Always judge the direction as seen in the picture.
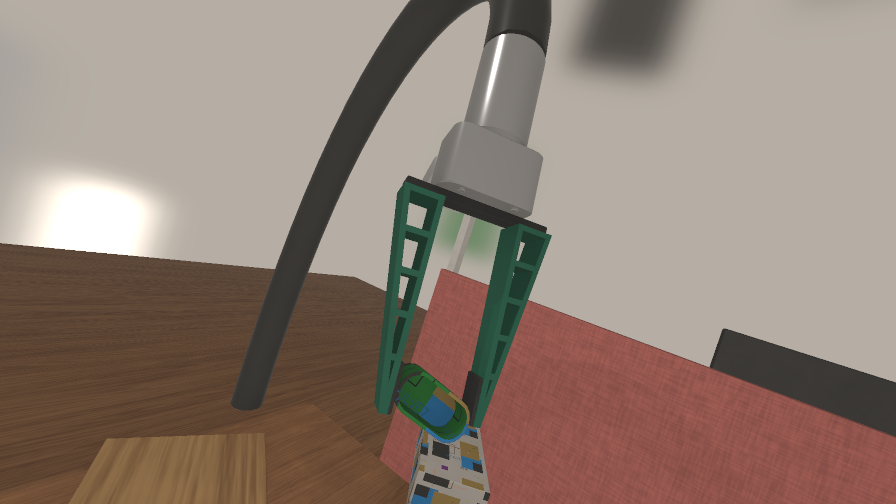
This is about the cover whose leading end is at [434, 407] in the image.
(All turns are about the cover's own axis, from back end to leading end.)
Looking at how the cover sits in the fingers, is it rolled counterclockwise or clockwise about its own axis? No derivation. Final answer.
clockwise
